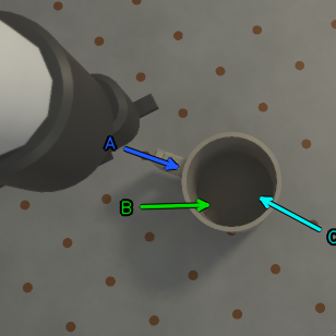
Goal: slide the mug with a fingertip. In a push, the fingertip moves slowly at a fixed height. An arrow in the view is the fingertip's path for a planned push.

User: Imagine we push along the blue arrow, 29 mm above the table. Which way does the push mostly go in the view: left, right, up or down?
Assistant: right

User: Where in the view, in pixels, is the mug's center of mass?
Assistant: [226, 184]

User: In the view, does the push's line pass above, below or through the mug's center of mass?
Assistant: Through it

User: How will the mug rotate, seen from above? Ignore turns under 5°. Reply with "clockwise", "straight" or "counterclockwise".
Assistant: straight
